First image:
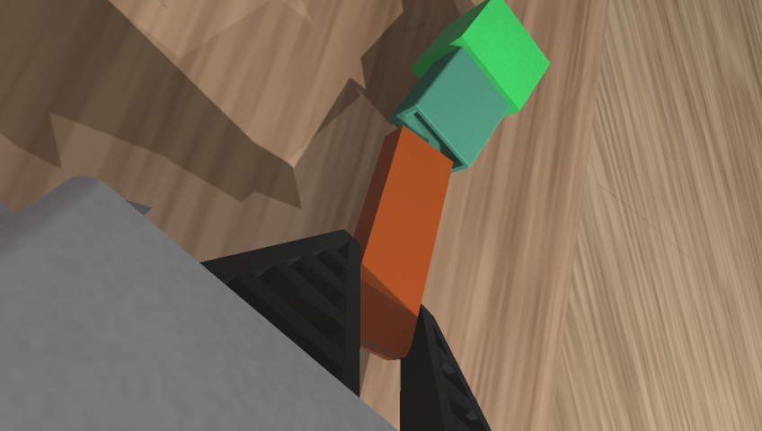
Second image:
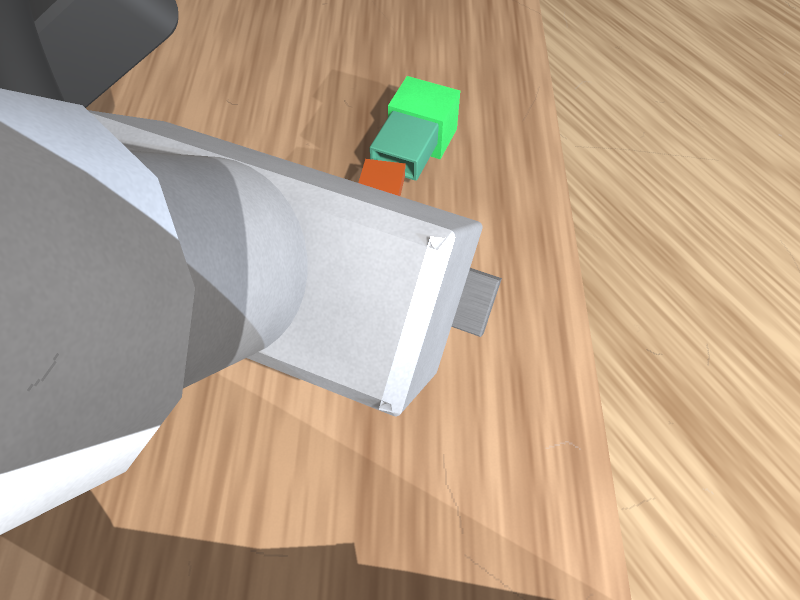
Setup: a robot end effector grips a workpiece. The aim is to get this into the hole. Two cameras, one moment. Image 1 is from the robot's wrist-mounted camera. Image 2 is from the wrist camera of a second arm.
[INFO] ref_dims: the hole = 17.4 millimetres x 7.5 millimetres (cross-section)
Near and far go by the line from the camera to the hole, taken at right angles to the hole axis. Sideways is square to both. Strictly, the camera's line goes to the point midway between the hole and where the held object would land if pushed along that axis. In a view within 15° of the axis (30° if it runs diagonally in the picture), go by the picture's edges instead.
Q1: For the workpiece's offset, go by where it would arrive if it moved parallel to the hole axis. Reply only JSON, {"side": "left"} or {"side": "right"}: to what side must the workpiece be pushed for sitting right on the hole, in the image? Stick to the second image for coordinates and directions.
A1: {"side": "right"}
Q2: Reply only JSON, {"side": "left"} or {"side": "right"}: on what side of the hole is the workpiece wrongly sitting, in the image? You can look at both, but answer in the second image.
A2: {"side": "left"}
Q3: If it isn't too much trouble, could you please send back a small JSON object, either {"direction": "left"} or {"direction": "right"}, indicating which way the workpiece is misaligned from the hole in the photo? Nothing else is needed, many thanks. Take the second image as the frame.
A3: {"direction": "left"}
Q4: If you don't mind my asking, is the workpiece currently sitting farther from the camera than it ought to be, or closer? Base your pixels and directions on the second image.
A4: closer
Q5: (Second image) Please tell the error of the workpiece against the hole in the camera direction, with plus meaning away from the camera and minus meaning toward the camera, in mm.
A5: -0.9 mm
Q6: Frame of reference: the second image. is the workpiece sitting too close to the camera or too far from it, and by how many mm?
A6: too close to the camera, 0.9 mm
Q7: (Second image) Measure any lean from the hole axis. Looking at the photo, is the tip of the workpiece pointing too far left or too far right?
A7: It's pointing too far left.
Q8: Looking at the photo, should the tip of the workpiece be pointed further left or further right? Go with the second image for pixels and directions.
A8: It should be pointed further right.
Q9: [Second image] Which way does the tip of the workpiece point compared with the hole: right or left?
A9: Left
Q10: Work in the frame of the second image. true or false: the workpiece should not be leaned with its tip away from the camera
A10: true
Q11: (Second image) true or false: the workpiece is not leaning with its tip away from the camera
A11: false
